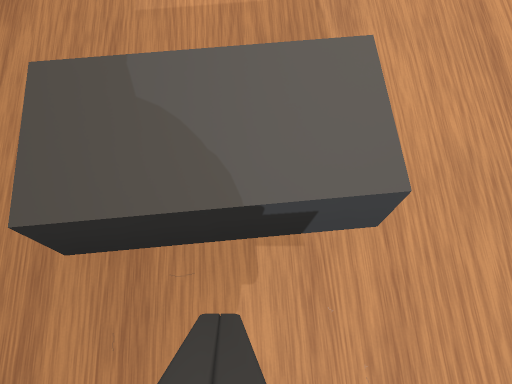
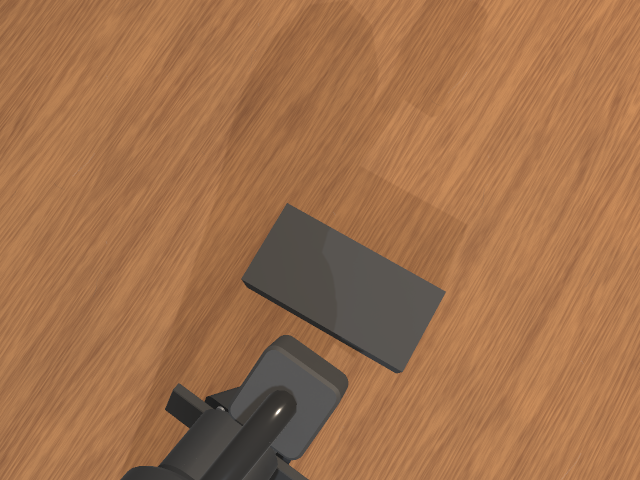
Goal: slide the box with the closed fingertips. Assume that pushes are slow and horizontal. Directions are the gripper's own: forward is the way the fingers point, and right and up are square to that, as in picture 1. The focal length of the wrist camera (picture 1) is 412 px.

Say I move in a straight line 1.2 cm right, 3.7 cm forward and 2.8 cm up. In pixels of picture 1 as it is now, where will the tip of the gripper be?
[265, 163]

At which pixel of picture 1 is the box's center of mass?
[213, 149]

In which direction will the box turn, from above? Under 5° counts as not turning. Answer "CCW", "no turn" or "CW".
CCW

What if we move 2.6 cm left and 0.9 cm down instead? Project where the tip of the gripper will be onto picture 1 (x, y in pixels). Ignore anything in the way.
[130, 340]

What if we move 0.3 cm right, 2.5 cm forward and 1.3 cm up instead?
[233, 224]

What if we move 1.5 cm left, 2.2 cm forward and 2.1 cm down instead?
[184, 310]
